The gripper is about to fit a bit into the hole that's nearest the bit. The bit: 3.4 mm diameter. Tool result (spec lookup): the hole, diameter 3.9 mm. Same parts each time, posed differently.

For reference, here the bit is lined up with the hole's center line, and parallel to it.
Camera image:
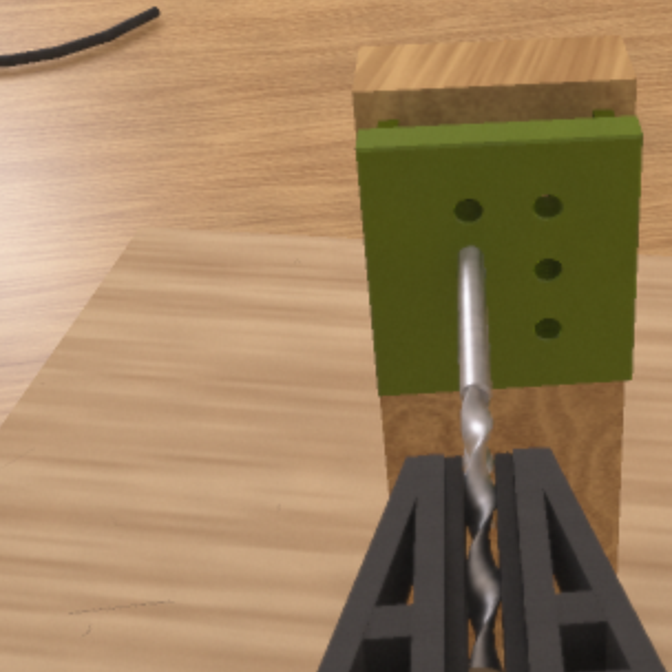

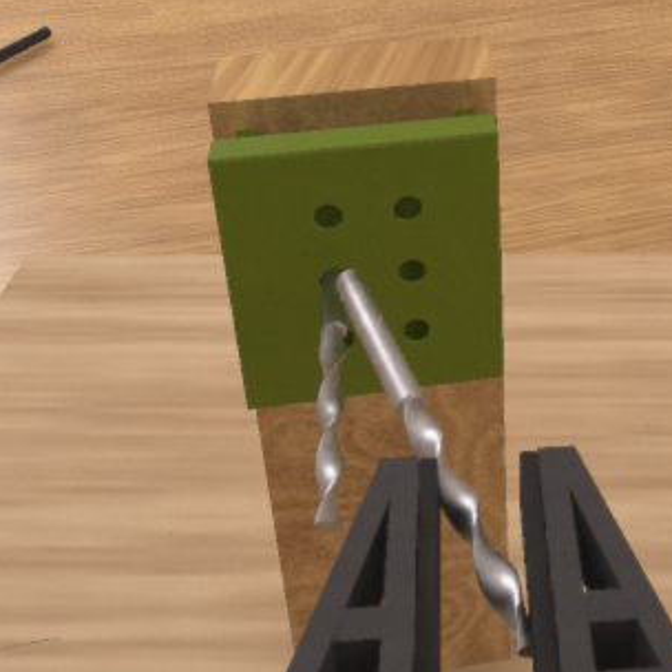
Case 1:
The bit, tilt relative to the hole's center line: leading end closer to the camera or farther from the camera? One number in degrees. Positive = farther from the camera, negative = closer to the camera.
2.7

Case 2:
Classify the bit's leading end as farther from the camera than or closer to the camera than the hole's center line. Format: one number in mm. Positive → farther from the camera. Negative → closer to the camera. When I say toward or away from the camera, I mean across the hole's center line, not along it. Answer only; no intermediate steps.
0

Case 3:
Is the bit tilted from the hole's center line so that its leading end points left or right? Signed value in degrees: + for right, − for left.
-17.6

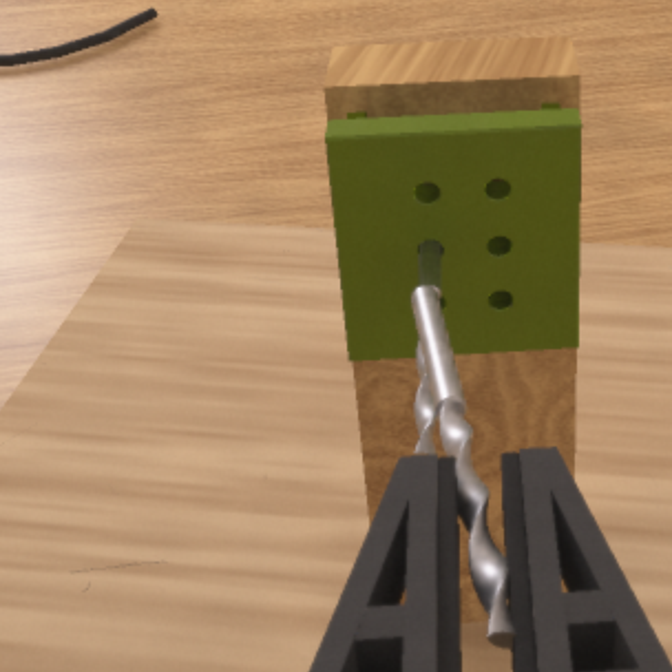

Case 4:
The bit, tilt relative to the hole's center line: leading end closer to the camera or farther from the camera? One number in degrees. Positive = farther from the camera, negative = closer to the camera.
10.6

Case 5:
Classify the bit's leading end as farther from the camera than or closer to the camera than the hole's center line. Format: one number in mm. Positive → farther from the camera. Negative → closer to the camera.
-2

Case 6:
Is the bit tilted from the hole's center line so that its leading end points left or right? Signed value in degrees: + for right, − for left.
-8.3
